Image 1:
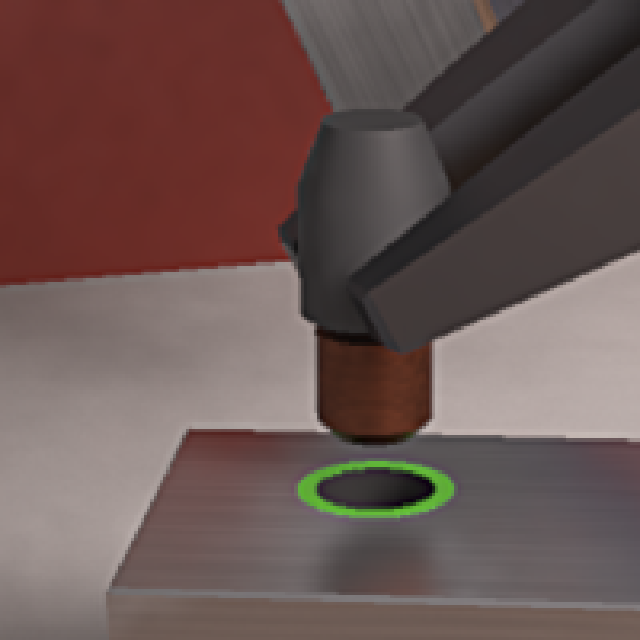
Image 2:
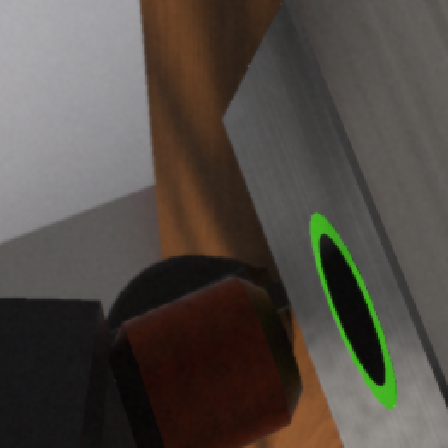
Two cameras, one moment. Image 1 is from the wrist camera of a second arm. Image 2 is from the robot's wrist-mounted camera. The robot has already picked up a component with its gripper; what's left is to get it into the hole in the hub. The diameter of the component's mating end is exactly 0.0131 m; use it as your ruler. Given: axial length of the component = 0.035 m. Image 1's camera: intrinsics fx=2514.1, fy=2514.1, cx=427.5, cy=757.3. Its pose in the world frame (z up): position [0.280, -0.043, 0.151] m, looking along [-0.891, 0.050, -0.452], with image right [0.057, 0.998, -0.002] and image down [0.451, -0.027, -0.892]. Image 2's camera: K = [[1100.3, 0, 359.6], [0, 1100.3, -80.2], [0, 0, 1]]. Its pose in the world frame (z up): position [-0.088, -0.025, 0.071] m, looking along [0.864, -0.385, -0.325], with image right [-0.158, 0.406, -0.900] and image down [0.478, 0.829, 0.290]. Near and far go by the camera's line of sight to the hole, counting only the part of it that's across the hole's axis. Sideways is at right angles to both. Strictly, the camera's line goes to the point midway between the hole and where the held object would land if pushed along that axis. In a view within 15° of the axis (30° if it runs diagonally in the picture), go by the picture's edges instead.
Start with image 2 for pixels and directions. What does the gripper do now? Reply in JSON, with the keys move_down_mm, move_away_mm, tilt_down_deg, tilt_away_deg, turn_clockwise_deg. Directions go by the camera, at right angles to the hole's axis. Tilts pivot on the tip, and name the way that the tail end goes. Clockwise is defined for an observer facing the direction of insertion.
{"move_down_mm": 0.0, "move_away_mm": 0.0, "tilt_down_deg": 0, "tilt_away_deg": 0, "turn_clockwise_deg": 0}
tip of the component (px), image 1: (375, 432)
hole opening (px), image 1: (375, 488)
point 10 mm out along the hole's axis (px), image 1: (374, 404)
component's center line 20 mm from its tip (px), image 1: (373, 256)
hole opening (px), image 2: (351, 308)
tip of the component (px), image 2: (281, 340)
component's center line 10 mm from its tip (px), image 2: (171, 389)
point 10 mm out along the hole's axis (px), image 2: (246, 355)
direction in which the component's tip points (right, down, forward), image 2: [0.90, -0.29, 0.32]
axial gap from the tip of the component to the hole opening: 6.7 mm
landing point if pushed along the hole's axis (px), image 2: (351, 308)
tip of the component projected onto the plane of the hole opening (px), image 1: (375, 488)
